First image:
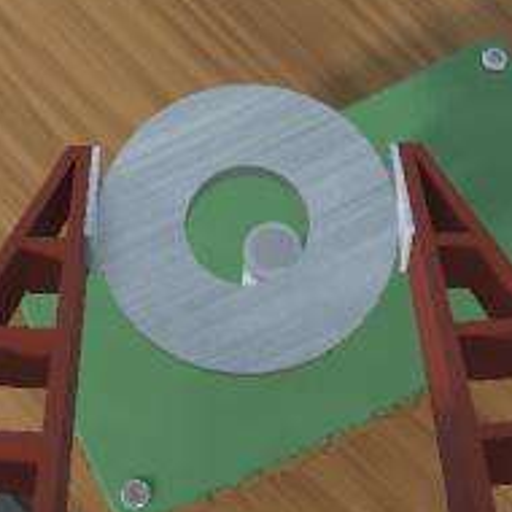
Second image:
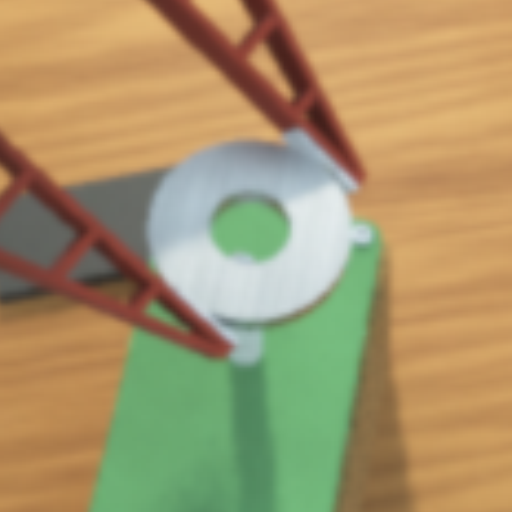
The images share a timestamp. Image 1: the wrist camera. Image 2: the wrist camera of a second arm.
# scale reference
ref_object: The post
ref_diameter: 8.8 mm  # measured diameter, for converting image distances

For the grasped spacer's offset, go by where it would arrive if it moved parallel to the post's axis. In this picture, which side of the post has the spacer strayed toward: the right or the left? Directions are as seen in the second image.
It has strayed toward the right.
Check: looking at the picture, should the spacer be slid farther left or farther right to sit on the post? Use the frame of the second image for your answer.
Farther left
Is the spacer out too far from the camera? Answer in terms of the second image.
Yes
